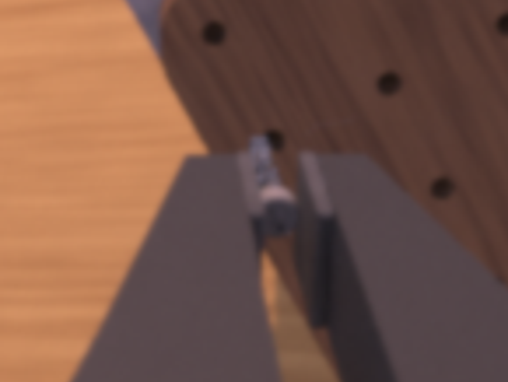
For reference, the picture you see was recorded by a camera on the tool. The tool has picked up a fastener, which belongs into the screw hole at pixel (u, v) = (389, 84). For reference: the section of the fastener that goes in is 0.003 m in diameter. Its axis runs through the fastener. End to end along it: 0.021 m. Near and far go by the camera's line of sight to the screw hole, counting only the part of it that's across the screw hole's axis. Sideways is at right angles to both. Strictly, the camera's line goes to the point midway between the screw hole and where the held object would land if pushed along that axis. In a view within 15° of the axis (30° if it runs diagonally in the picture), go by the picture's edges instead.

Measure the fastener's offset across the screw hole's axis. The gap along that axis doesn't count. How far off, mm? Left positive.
20.0 mm

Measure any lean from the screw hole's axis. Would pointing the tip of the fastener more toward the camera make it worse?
Yes

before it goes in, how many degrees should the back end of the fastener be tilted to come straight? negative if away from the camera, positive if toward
+3°
